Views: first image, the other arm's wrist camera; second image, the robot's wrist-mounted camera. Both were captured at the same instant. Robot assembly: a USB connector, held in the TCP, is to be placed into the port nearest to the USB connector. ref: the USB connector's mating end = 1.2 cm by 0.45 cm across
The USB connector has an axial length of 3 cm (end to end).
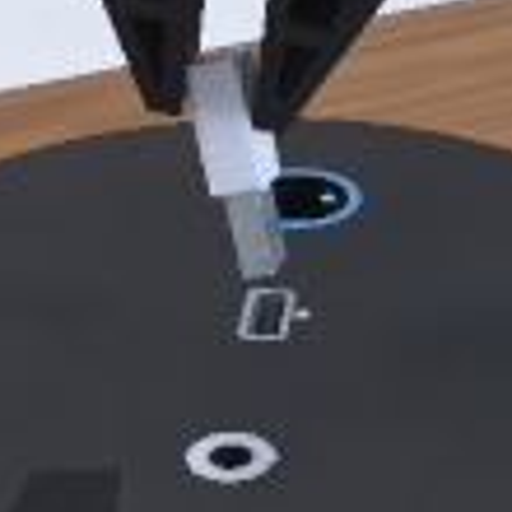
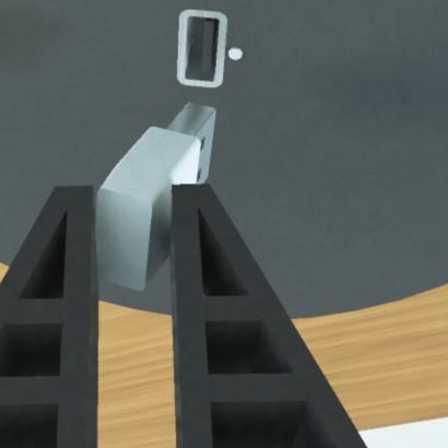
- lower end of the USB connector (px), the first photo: [265, 268]
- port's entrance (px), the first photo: [266, 314]
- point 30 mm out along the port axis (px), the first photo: [262, 127]
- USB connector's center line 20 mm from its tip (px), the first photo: [234, 130]
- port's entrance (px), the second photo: [201, 49]
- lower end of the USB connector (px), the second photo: [198, 139]
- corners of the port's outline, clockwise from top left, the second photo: [187, 15], [219, 18], [214, 81], [184, 79]
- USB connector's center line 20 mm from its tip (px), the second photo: [150, 201]
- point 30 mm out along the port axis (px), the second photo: [178, 188]
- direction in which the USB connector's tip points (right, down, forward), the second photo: [0.38, -0.44, 0.81]
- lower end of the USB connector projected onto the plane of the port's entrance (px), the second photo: [206, 89]
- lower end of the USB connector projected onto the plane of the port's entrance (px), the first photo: [267, 342]
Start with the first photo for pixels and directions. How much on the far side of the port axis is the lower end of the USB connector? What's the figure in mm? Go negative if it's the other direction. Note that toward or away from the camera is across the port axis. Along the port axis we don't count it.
-8.0
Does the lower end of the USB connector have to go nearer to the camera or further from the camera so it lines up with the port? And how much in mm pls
8.0 mm further
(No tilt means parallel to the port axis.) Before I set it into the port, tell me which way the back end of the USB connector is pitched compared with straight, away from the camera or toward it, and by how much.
Away from the camera by 18°
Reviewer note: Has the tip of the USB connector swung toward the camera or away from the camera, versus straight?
The tip has swung 18° toward the camera.
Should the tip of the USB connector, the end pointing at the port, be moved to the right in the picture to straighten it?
No
